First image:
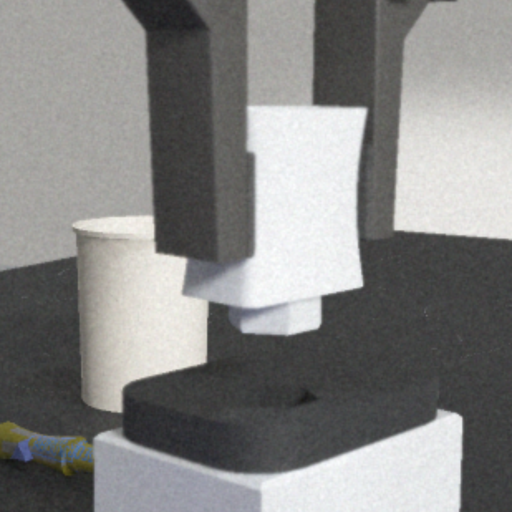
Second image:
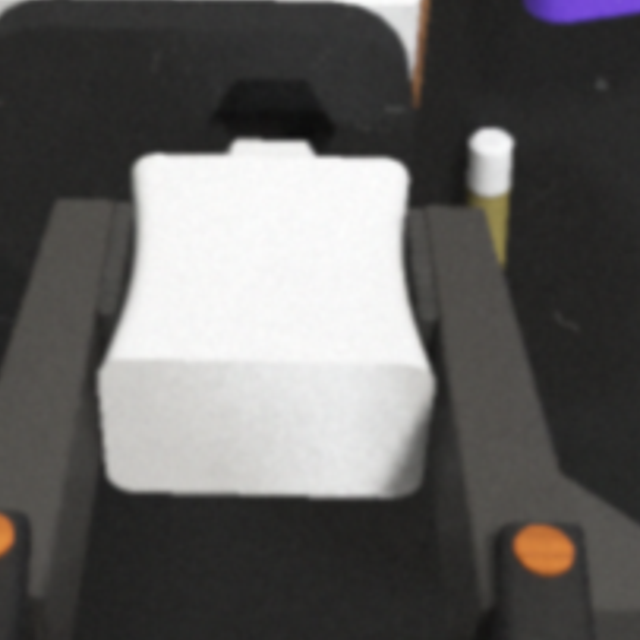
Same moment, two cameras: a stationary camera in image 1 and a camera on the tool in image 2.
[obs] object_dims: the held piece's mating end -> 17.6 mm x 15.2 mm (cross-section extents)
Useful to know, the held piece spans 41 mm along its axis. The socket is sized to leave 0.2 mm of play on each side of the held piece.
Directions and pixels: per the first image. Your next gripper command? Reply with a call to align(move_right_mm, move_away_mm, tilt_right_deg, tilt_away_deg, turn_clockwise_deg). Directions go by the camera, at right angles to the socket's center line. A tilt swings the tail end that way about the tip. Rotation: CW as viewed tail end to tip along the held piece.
align(0.0, 0.0, 0, 0, 0)
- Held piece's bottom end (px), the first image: x=274, y=326
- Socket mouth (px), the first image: x=273, y=396
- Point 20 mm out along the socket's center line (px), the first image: x=274, y=292
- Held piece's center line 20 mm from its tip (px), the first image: x=275, y=220
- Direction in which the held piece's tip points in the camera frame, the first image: [-0.02, 0.99, 0.15]
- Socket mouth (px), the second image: x=270, y=129
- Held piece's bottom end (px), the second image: x=269, y=189
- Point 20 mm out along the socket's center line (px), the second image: x=268, y=220
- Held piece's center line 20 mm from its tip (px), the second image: x=267, y=294
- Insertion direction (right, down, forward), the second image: [0.03, -0.61, 0.79]
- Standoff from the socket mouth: 13.6 mm
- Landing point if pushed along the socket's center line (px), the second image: x=270, y=129
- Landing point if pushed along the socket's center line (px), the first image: x=273, y=396
